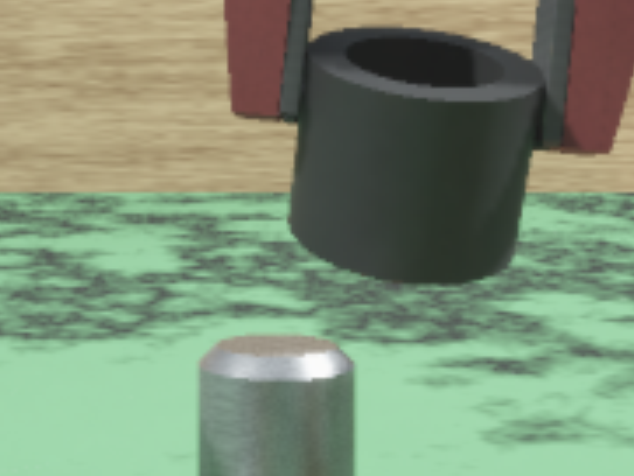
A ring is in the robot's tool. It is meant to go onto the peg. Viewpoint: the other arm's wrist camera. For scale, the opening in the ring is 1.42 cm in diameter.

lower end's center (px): (400, 235)
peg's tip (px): (276, 344)
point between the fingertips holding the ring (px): (414, 134)
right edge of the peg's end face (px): (336, 346)
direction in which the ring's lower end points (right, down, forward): [-0.08, 0.94, 0.32]
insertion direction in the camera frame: [0.00, 1.00, 0.02]
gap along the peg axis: 8.2 mm
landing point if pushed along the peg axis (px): (400, 324)
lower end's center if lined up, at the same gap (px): (276, 249)
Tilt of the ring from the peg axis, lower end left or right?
left
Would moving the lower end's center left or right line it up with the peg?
left
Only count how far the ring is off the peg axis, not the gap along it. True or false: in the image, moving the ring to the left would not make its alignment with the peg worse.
True
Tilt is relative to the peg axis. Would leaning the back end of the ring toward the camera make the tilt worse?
Yes
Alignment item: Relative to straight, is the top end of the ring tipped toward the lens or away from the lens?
The top end is tipped 17° toward the lens.
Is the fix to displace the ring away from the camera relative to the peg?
No
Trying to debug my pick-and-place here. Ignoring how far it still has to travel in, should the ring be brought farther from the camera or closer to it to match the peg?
Closer
